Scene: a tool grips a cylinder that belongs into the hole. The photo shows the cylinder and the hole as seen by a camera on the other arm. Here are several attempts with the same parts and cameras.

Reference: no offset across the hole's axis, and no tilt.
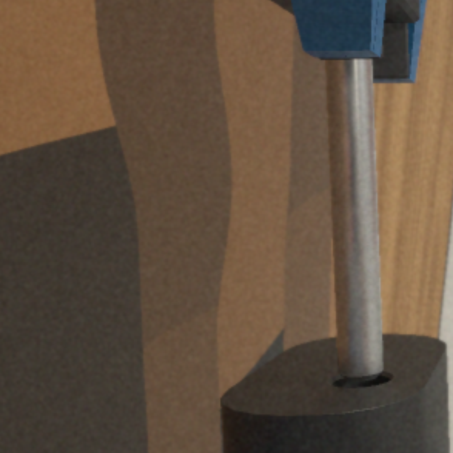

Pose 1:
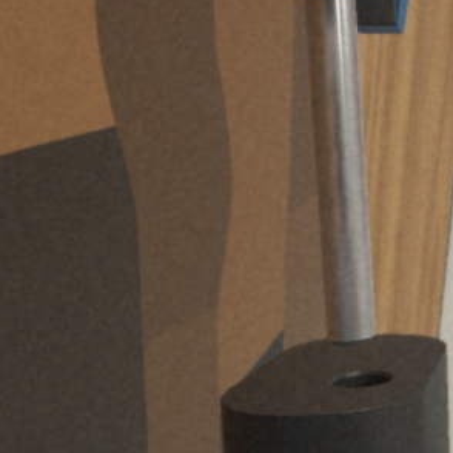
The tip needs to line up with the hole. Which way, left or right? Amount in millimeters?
0.7 mm right

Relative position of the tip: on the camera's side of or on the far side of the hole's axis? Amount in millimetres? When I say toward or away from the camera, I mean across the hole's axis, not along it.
4.4 mm to the camera's side

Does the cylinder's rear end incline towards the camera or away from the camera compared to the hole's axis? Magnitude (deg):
0°

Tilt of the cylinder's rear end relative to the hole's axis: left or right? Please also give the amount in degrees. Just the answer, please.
1° left

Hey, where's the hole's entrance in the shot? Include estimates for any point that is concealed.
(361, 378)

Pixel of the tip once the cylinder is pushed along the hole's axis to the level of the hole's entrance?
(353, 391)

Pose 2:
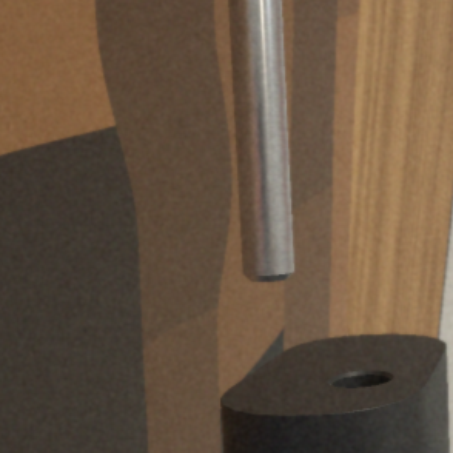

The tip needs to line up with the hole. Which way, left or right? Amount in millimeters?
8.0 mm right

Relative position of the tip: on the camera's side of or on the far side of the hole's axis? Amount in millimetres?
3.1 mm to the camera's side

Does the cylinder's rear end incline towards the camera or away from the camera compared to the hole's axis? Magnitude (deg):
0°

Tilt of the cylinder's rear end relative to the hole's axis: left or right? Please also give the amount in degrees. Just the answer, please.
0°

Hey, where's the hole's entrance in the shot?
(361, 378)

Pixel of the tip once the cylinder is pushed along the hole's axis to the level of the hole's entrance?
(274, 395)

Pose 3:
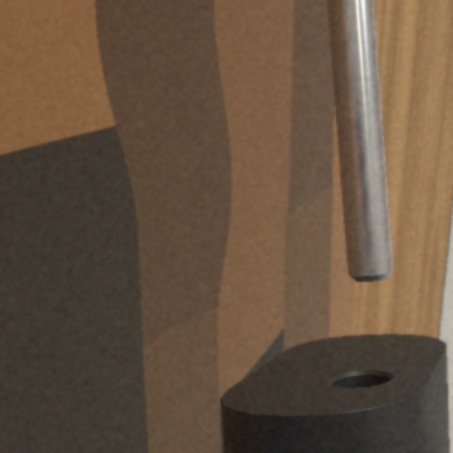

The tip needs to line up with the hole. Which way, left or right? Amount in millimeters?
1.3 mm left

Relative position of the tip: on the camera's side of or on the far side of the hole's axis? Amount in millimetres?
0.5 mm to the far side

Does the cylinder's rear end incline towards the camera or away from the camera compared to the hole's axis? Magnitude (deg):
1° away

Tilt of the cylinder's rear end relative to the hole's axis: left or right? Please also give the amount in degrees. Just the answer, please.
2° left

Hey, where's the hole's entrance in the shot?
(361, 378)

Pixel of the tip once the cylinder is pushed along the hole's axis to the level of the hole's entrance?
(374, 376)

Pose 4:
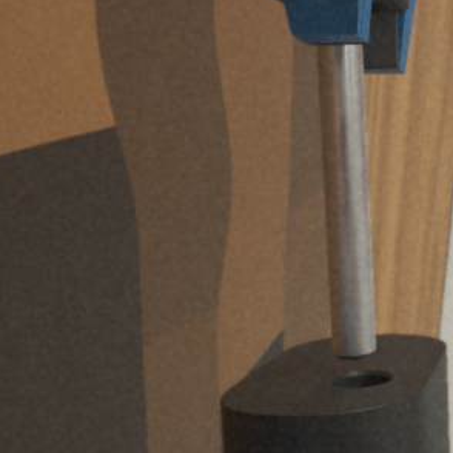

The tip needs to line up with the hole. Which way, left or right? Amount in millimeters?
0.6 mm right

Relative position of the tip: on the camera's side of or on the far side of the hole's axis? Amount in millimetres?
3.0 mm to the far side

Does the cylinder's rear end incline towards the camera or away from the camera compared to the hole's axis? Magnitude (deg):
1° towards

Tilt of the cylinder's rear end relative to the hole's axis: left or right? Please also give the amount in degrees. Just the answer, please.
0°

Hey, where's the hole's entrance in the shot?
(361, 378)

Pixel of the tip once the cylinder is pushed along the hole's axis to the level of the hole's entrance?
(355, 371)
